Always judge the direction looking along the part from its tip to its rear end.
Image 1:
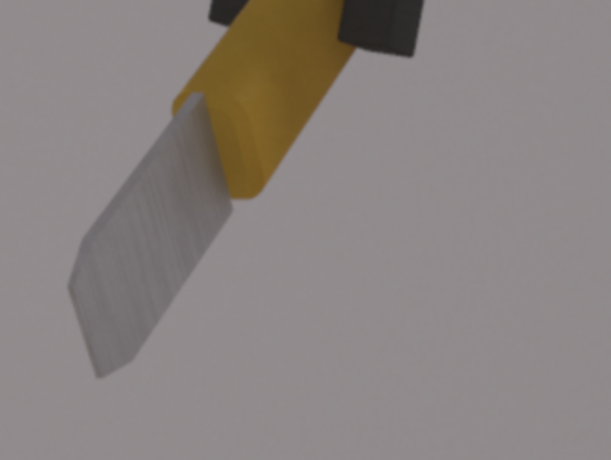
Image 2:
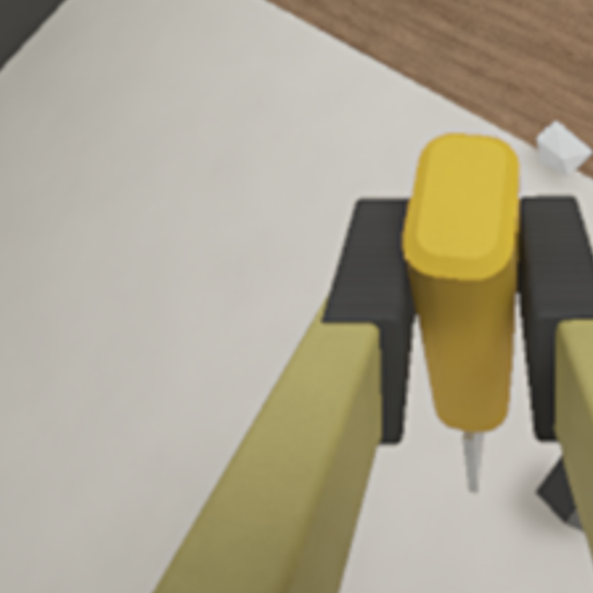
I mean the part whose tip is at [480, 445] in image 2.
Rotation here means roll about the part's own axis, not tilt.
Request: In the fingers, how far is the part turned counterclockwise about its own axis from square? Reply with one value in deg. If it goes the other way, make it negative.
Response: 8
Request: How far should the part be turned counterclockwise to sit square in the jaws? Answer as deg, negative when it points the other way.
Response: -8
